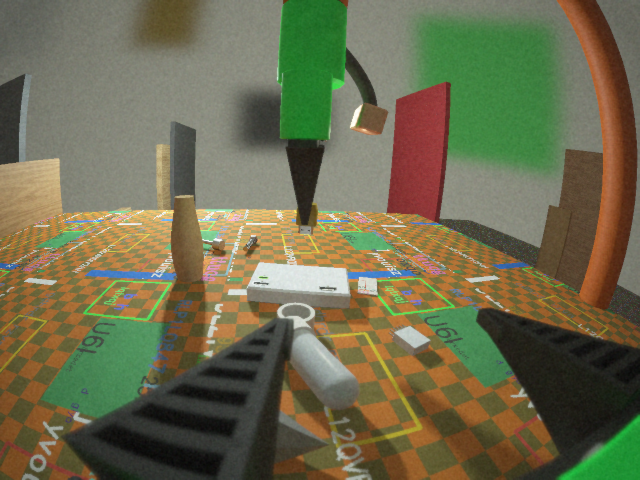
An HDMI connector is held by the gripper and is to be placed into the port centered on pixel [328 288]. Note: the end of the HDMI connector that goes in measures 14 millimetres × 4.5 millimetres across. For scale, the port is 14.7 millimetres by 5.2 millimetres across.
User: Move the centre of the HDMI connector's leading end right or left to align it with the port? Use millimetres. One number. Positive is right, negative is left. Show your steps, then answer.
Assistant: Tip at (305, 233), port at (328, 288)
Gap along the axis ≈ 44.7 mm
Pushed straight in, it lands at (303, 274)
Its miss has a component of 25.0 px left
Scale that way ≈ 1.03 px/mm
Offset = 25.0 / 1.03 = 24.3 mm
So: 24.3
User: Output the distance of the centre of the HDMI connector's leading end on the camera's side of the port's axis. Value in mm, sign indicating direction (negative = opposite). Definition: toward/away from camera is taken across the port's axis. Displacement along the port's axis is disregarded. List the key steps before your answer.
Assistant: Tip at (305, 233), port at (328, 288)
Gap along the axis ≈ 44.7 mm
Pushed straight in, it lands at (303, 274)
Its miss has a component of 12.6 px farther from the camera
Scale that way ≈ 0.53 px/mm
Offset = 12.6 / 0.53 = 23.8 mm
So: -23.8
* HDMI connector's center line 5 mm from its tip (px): (305, 228)
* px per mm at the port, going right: 1.1
